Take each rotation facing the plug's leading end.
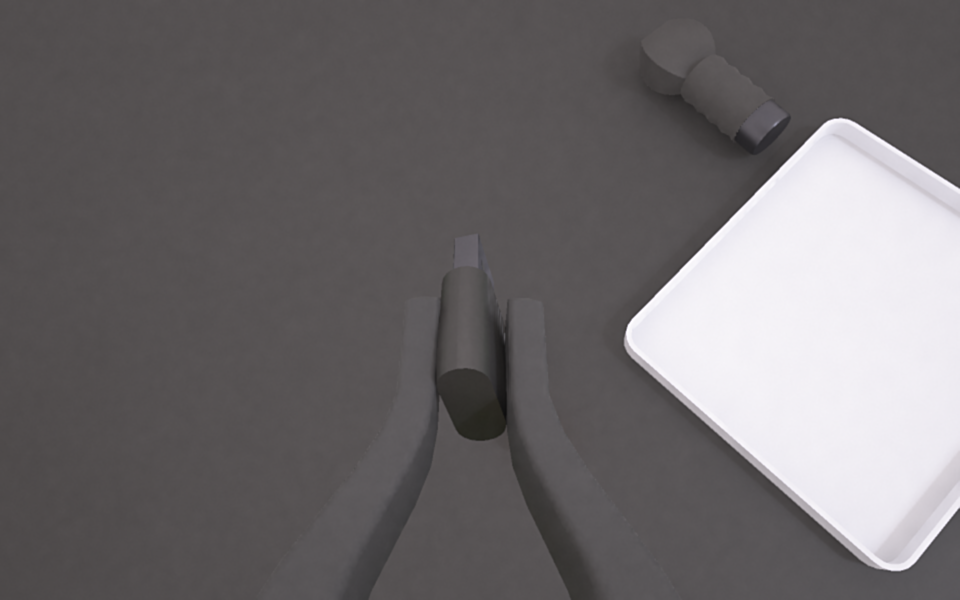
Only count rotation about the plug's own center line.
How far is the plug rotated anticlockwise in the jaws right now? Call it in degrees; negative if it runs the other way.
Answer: -15

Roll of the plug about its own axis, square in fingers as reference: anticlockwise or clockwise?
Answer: Clockwise
